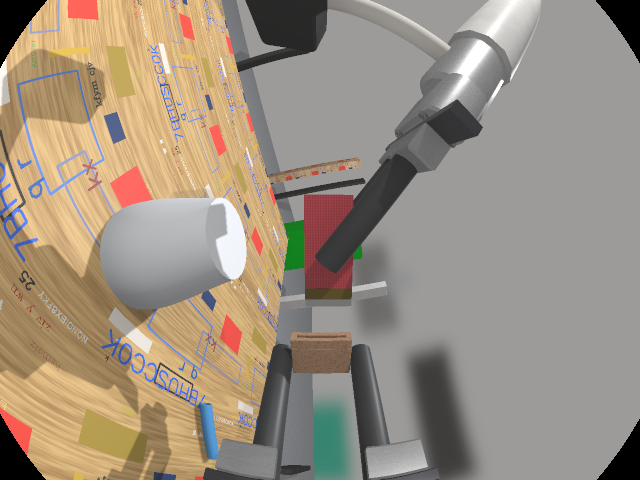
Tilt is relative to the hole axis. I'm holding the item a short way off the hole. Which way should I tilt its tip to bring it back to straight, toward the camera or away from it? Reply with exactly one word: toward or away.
away
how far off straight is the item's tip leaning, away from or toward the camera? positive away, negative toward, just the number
-3°
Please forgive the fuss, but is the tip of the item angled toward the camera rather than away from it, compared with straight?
Yes
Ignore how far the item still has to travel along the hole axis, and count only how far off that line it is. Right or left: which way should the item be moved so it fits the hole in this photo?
left
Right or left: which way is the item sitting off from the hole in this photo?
right
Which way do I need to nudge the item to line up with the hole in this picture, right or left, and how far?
Left, 3.6 mm
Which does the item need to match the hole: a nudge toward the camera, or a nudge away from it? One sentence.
It needs a nudge toward the camera.
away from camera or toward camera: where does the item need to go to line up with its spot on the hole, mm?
toward camera, 7.4 mm
